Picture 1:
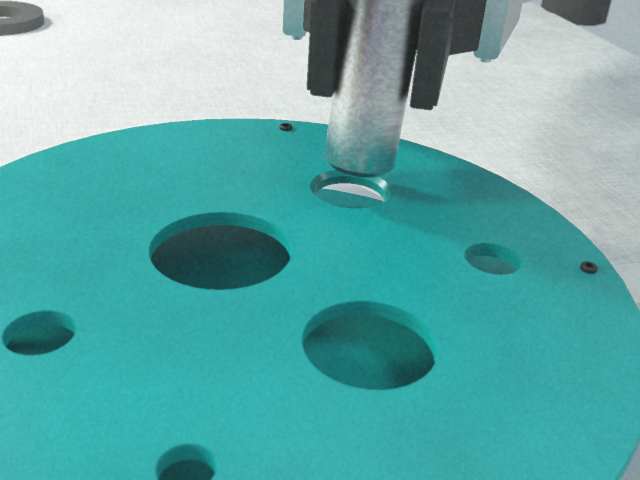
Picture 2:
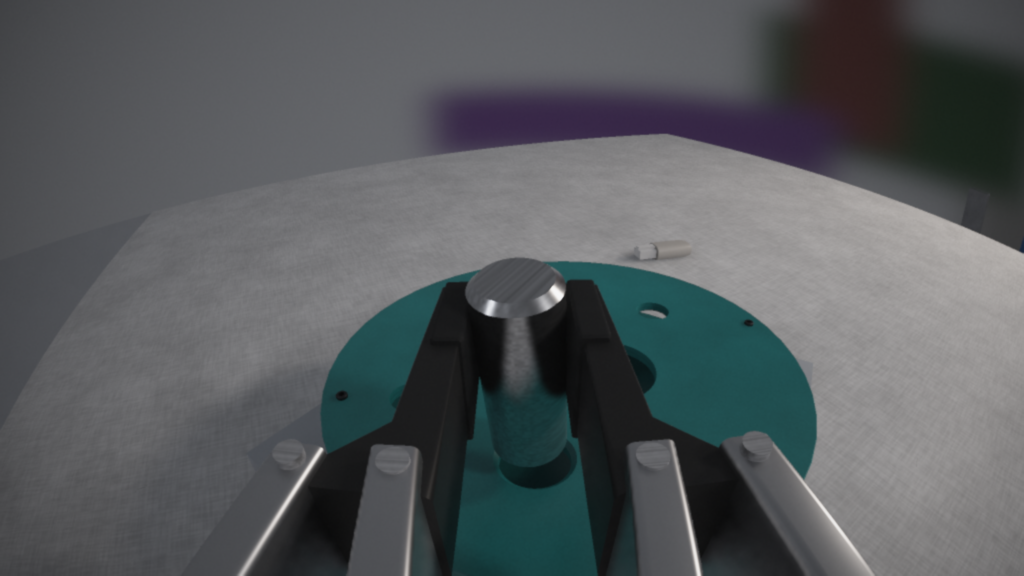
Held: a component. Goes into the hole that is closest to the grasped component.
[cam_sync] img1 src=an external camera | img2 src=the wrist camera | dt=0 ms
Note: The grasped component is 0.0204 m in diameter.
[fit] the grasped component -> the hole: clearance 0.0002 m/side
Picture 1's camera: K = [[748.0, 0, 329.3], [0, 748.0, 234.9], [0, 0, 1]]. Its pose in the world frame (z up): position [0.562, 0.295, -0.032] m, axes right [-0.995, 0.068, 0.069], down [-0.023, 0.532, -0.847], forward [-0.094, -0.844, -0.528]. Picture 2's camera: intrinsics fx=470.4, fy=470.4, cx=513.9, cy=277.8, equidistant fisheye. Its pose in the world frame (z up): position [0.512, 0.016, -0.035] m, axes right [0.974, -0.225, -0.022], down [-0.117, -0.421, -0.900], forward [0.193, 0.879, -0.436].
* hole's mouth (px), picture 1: (350, 188)
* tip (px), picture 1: (358, 166)
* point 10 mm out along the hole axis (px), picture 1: (353, 157)
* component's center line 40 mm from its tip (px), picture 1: (382, 25)
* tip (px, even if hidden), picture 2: (529, 440)
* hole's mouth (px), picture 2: (535, 457)
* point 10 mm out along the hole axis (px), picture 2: (535, 432)
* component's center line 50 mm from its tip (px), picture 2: (515, 290)
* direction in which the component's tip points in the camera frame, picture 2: [0.08, 0.83, 0.55]
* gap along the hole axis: 7 mm
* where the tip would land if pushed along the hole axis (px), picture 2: (529, 457)
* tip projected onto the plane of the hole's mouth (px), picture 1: (355, 188)

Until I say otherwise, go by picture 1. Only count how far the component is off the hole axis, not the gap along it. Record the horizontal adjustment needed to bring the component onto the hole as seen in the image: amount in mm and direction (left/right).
2 mm left

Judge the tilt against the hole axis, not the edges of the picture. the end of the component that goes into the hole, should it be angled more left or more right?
right

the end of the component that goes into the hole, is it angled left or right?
left

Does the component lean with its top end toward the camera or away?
away

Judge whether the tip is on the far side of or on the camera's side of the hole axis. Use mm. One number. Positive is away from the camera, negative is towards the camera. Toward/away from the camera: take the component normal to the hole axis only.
0
